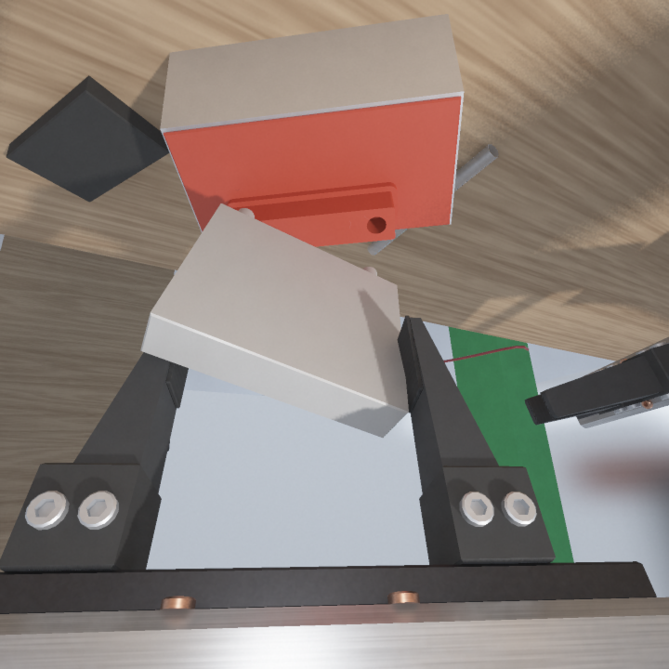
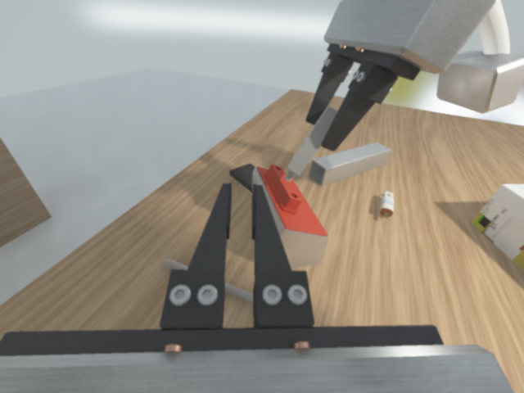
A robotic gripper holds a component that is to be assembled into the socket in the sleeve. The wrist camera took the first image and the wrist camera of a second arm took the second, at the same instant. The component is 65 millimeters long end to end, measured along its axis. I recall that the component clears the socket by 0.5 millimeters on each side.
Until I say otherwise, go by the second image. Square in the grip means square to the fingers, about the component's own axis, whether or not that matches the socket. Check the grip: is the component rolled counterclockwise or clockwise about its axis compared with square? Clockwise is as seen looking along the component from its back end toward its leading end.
clockwise
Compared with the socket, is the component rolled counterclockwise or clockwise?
clockwise
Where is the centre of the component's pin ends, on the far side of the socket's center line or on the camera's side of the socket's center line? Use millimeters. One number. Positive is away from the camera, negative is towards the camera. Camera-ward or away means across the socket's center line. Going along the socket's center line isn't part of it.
0
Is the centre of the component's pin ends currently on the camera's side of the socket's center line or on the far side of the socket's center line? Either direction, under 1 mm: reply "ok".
ok
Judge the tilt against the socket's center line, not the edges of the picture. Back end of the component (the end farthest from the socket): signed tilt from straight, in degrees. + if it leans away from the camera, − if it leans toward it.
6°
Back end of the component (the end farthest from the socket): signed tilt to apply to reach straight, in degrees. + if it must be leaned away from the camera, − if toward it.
-6°
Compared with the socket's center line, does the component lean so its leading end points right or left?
left
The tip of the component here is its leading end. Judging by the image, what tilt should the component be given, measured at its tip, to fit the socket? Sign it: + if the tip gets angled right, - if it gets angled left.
4°
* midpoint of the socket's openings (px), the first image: [311, 231]
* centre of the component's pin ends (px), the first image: [309, 245]
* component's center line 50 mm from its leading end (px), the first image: [289, 341]
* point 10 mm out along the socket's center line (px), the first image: [310, 248]
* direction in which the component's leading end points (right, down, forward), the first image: [0.06, -0.64, 0.76]
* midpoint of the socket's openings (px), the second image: [285, 180]
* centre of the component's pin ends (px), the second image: [289, 173]
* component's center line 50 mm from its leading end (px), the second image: [322, 126]
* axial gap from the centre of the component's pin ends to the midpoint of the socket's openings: 8 mm
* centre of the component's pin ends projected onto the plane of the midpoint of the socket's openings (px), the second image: [285, 180]
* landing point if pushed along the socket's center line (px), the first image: [310, 231]
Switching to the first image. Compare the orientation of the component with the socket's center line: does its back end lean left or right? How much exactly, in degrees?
left, 4 deg
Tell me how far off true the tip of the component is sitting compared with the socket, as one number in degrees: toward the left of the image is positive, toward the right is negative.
-4°
